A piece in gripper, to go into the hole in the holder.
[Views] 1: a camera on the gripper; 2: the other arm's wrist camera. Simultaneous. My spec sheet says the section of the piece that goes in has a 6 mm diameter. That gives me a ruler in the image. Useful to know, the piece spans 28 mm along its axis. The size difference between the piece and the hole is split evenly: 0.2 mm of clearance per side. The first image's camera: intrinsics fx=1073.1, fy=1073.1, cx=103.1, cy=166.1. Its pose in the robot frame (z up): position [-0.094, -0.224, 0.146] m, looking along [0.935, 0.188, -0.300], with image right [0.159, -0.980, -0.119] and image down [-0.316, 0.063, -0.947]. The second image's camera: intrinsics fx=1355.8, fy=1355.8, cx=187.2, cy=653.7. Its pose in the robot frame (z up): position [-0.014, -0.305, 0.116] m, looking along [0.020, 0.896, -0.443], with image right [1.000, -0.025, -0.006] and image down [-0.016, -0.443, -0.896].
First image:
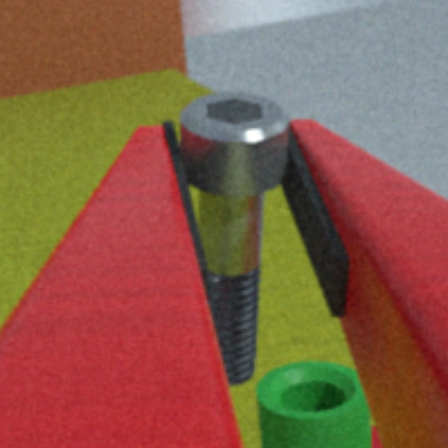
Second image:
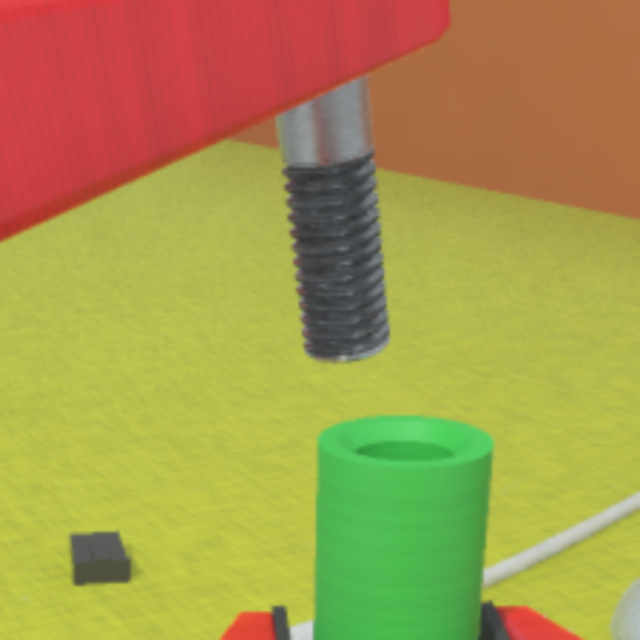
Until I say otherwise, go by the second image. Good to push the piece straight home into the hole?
No. Swing the piece's back end 7° right and 8° away from the camera, pivoting on its tip. Shift the piece 4.0 mm right and 7.6 mm toward the camera. Then guide it straight in.
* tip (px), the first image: (225, 369)
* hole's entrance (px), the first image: (311, 388)
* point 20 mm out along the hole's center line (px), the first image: (298, 200)
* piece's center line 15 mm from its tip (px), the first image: (229, 237)
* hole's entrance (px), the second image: (405, 439)
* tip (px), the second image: (347, 347)
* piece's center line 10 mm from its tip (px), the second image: (331, 197)
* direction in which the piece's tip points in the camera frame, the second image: [0.16, 0.82, 0.54]
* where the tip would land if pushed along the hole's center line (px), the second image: (345, 405)
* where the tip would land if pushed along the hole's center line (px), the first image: (228, 405)
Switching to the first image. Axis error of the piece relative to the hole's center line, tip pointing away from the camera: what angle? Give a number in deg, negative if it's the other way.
9
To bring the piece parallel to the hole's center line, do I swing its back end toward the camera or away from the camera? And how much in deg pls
away, 9°
